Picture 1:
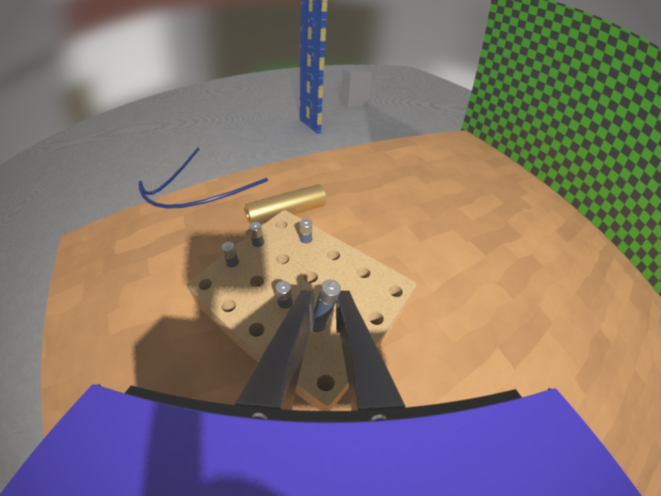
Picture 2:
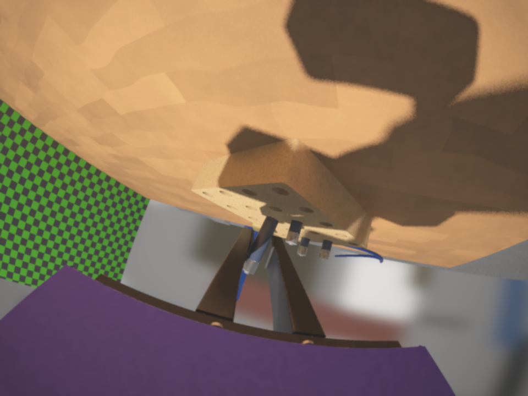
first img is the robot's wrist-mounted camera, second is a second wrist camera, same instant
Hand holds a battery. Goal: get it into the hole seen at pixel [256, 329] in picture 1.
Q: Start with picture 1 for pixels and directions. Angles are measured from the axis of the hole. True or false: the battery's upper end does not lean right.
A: false
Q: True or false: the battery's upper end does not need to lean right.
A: true
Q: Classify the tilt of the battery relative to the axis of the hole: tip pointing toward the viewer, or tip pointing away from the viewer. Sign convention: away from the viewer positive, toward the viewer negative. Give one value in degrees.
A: 3
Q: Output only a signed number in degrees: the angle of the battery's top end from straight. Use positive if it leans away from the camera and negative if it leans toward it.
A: -3
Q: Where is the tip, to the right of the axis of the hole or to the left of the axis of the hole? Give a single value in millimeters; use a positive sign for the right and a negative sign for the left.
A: 41
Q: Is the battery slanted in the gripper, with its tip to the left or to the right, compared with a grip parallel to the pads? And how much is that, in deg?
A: Left, 11°
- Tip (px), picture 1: (318, 324)
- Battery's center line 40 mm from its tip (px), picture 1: (330, 291)
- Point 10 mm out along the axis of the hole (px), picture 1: (254, 322)
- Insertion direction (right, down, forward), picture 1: [-0.05, 0.69, 0.72]
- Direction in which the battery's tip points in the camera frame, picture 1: [-0.19, 0.67, 0.72]
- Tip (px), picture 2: (272, 218)
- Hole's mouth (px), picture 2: (326, 224)
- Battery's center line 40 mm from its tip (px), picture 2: (249, 266)
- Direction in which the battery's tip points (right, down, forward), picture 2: [0.43, -0.85, 0.31]
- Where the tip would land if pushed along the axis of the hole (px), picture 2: (276, 207)
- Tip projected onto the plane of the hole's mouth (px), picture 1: (318, 331)
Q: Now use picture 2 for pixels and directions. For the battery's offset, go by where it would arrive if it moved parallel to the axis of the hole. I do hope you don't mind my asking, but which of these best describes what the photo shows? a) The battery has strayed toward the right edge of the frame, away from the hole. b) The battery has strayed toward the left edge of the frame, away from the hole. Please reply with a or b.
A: b
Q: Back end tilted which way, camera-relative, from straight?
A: Toward the camera.
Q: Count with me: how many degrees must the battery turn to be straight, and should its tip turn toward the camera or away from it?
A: 3 degrees, toward the camera.
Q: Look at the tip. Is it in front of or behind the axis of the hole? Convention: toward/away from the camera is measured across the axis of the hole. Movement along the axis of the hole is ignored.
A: In front
